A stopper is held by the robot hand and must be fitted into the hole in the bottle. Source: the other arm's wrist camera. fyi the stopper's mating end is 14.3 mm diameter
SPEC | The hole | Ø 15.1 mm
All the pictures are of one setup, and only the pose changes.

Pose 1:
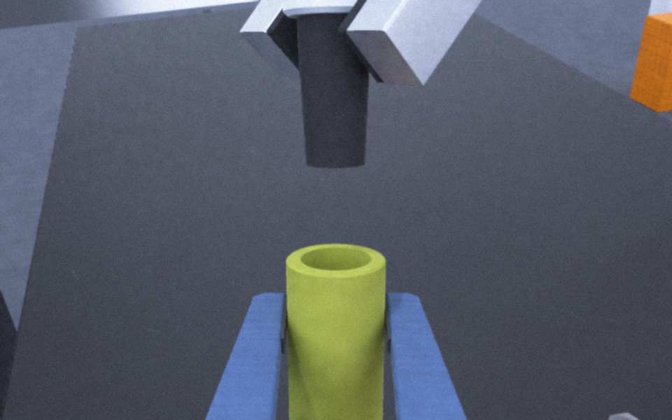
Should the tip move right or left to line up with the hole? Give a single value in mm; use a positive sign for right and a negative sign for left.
0
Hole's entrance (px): [336, 258]
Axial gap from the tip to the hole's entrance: 20 mm

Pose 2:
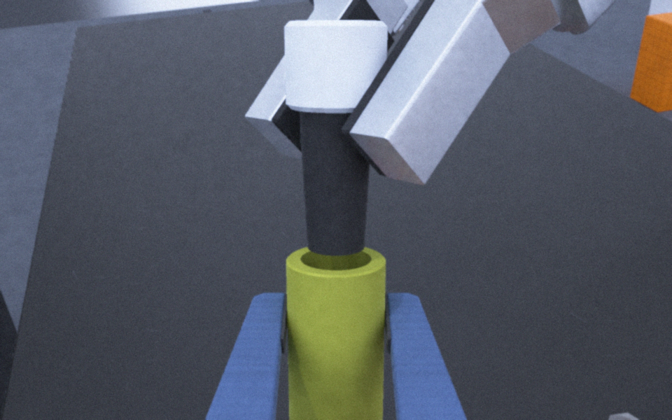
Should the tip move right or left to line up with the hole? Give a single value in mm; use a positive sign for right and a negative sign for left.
0
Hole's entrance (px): [336, 258]
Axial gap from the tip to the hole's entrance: 3 mm

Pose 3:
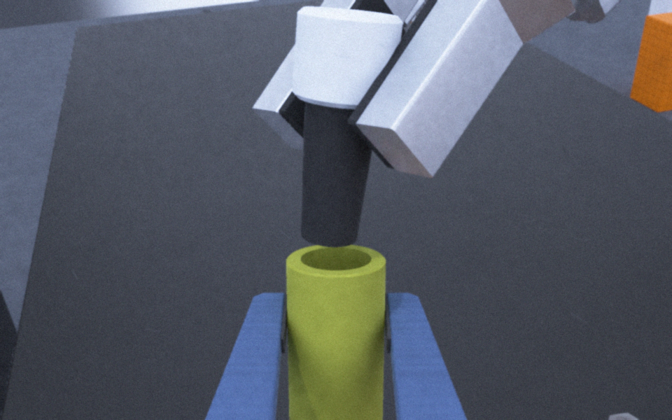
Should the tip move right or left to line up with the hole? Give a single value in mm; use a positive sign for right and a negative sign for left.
+1
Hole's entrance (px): [336, 258]
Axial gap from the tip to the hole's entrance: 5 mm

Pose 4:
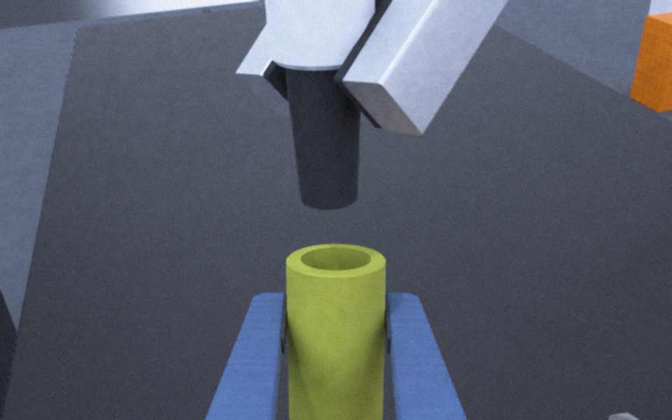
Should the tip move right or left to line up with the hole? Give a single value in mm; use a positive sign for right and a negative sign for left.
+1
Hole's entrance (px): [336, 258]
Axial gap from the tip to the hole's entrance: 13 mm

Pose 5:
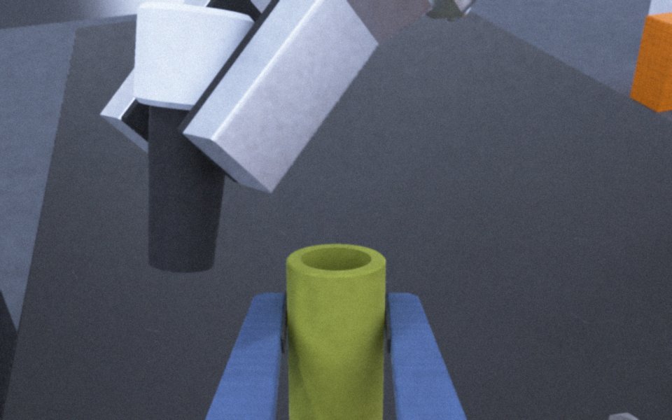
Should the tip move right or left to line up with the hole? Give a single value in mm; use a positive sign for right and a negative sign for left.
+31
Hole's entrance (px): [336, 258]
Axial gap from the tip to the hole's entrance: 4 mm

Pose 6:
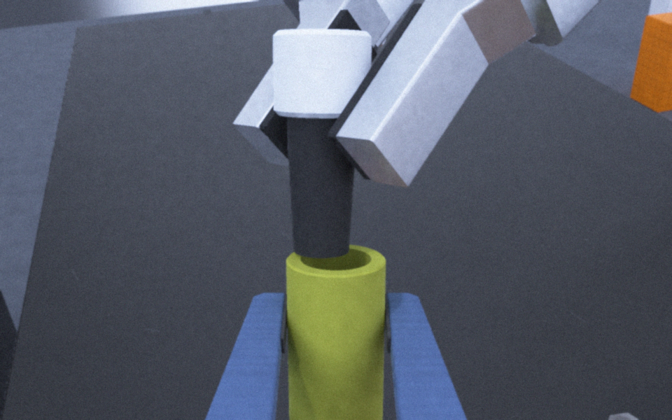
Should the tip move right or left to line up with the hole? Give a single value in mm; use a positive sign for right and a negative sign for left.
+3
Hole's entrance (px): [336, 258]
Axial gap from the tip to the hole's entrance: 1 mm

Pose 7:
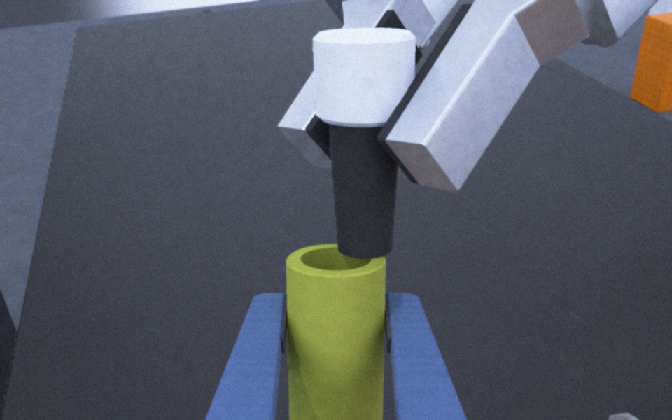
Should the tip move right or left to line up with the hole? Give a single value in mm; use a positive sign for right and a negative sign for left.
-6
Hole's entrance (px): [336, 258]
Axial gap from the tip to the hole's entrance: 1 mm

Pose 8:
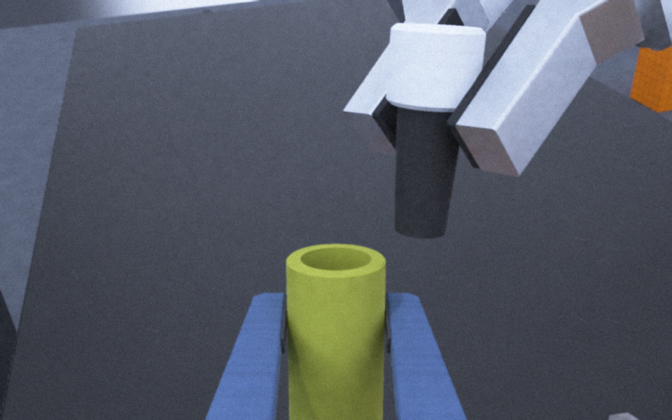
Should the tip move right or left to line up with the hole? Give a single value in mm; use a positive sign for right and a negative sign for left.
-18
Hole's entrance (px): [336, 258]
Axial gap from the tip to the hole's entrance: 2 mm
